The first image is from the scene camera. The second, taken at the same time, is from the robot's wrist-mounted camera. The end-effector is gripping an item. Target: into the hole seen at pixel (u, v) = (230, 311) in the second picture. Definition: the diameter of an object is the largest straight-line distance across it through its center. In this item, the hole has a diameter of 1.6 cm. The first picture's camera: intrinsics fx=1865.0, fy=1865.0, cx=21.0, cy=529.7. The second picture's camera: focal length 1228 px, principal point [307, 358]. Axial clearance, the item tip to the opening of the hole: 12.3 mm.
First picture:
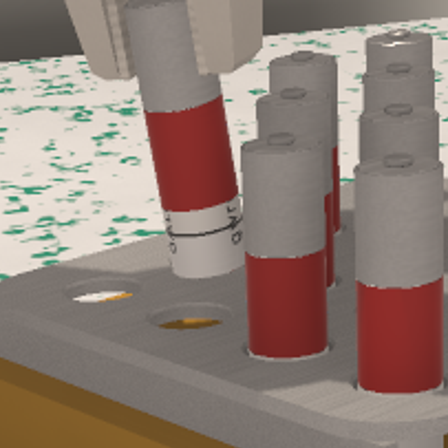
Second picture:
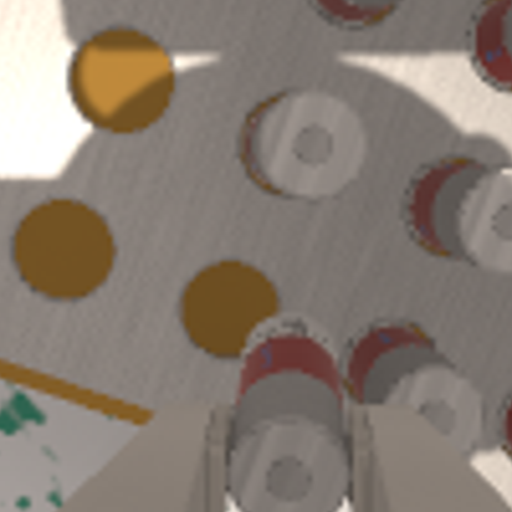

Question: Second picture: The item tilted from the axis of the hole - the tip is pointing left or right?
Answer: right
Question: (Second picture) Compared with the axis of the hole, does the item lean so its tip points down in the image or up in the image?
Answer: up
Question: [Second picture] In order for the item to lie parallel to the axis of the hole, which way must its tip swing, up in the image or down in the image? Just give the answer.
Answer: down
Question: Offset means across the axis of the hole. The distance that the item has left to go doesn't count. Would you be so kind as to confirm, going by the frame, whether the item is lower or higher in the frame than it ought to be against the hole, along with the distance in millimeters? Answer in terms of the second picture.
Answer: Lower, 5.6 mm
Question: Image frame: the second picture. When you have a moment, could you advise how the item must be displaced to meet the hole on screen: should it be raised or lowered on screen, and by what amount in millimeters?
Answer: Raised, 5.6 mm
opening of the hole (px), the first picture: [189, 315]
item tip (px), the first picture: [211, 265]
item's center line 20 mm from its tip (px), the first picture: [193, 161]
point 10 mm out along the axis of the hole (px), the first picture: [187, 265]
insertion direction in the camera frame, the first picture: [0.09, 0.91, 0.40]
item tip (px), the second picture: [290, 357]
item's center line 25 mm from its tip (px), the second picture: [289, 408]
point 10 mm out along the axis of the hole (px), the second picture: [232, 319]
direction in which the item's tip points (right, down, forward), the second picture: [-0.01, -0.27, 0.96]
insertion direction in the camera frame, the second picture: [-0.09, -0.17, 0.98]
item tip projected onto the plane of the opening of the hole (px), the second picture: [284, 344]
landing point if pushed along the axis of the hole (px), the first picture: [214, 328]
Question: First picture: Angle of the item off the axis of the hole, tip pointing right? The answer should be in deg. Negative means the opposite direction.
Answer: 7
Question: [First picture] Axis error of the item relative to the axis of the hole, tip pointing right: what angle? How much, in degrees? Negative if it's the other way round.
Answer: 7
